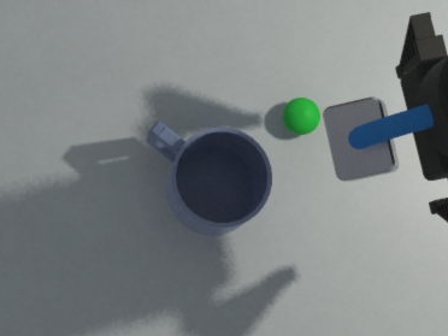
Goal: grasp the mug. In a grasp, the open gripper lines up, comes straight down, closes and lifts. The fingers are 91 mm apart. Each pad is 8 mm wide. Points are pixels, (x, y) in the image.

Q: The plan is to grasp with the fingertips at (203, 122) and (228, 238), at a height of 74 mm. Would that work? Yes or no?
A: Yes
